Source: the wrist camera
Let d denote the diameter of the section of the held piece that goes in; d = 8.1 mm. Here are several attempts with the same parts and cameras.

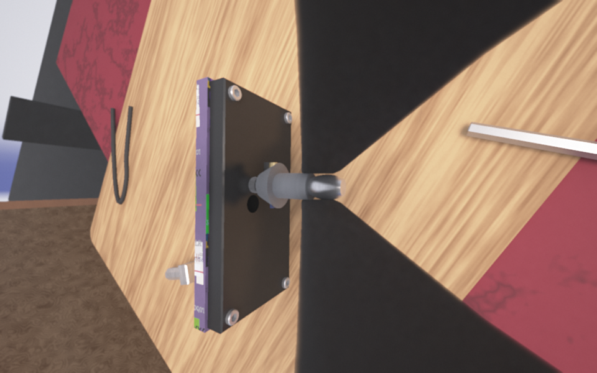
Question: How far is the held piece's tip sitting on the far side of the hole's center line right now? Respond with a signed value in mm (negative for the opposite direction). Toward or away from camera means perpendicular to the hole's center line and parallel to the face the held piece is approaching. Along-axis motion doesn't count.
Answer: -0.6
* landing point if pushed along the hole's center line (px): [253, 184]
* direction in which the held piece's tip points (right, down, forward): [-0.87, -0.03, 0.50]

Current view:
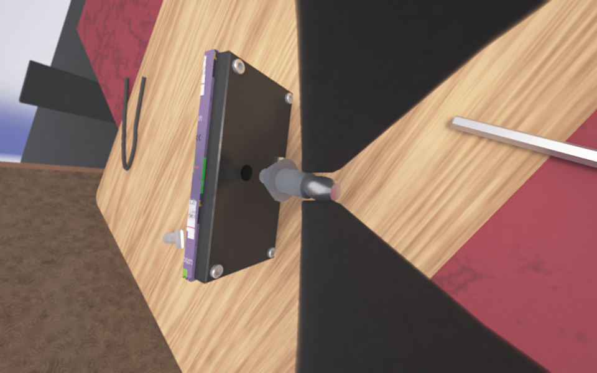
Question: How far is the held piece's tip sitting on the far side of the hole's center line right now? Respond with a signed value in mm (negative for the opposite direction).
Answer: 3.5
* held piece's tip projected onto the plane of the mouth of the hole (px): [250, 174]
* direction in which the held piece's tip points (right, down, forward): [-0.70, -0.17, 0.70]

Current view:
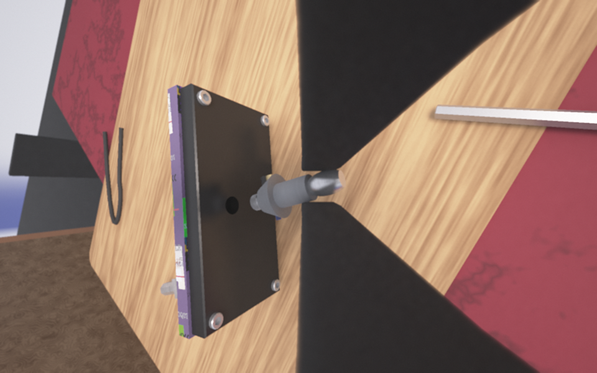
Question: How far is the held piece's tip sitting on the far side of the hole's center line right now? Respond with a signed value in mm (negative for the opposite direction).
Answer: 5.2
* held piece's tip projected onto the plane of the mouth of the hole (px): [239, 203]
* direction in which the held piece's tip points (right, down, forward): [-0.84, 0.24, 0.49]
